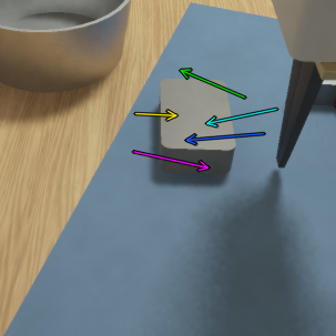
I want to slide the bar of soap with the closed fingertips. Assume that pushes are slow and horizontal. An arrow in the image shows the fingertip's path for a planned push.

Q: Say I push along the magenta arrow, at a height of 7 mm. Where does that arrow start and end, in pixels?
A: From (133, 151) to (208, 167)

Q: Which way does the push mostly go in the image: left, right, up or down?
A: right

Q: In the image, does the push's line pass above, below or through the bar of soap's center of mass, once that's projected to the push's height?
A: Below it

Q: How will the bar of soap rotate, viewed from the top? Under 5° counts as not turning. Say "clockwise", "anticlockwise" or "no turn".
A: anticlockwise
